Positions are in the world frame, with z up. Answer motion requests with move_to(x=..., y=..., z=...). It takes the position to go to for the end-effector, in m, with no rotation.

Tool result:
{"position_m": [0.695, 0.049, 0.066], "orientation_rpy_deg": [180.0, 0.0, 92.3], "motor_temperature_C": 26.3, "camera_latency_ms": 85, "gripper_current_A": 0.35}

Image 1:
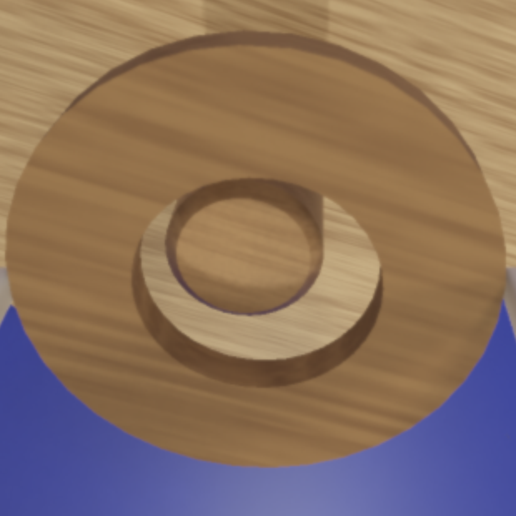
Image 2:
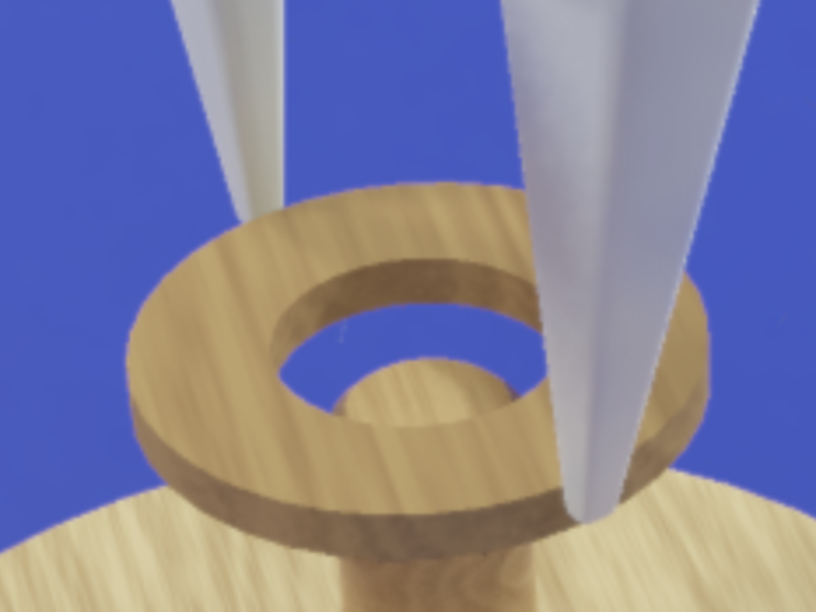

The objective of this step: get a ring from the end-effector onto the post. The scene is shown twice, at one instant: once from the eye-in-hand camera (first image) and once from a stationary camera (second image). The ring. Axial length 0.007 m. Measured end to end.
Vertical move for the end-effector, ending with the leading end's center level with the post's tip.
move_to(x=0.695, y=0.049, z=0.065)
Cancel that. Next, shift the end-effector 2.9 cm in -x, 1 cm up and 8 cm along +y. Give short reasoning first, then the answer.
Now at [0.695, 0.049, 0.066]
Move by [-0.029, 0.080, 0.010]
x: 0.695 - 0.029 = 0.666
y: 0.049 + 0.080 = 0.129
z: 0.066 + 0.010 = 0.076
So: move_to(x=0.666, y=0.129, z=0.076)
